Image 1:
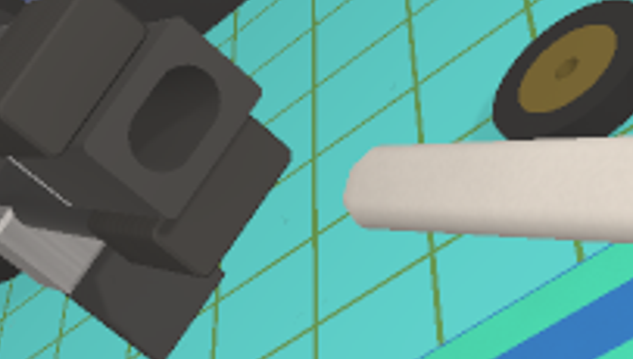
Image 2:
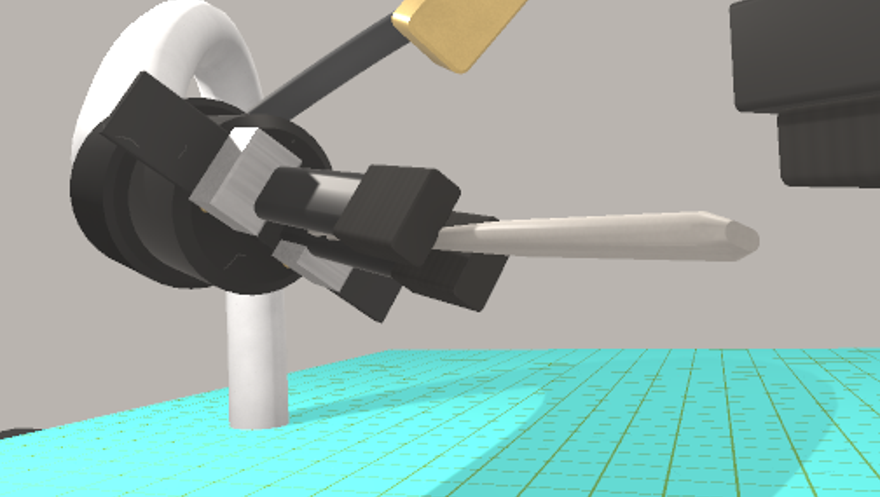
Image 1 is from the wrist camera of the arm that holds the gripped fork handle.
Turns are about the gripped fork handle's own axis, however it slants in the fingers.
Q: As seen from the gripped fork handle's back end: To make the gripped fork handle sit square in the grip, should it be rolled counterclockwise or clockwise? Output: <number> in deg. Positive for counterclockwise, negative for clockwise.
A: 12

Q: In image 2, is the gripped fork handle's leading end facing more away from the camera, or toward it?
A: toward

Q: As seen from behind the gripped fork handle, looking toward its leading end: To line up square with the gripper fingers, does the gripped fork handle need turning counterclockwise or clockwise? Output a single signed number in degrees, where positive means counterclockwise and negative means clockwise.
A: 12
